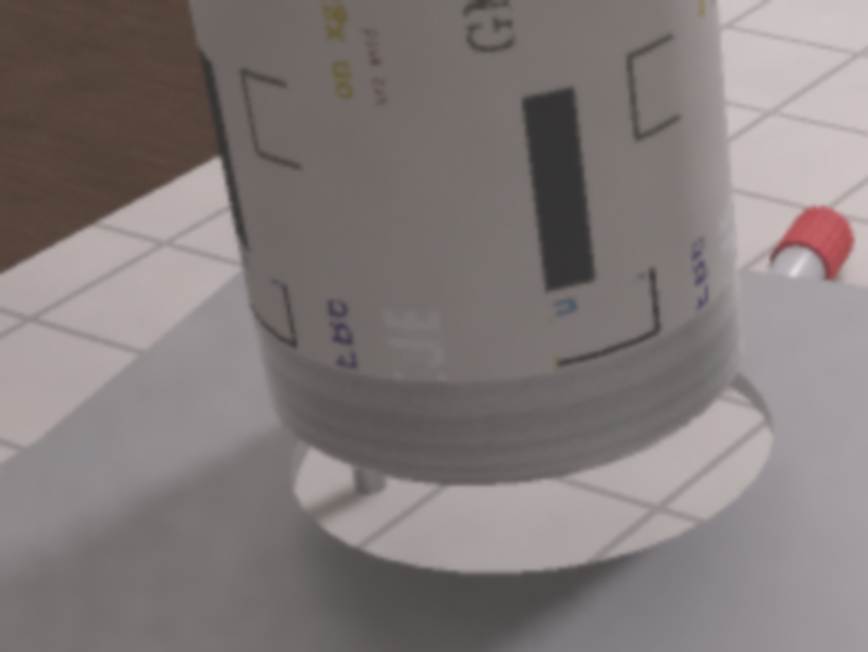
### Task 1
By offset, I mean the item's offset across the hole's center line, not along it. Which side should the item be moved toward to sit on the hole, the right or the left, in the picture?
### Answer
right

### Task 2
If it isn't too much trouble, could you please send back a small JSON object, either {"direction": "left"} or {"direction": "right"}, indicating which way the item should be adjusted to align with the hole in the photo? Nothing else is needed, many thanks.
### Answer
{"direction": "right"}

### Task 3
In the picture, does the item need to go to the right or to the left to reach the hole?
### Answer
It needs to go to the right.
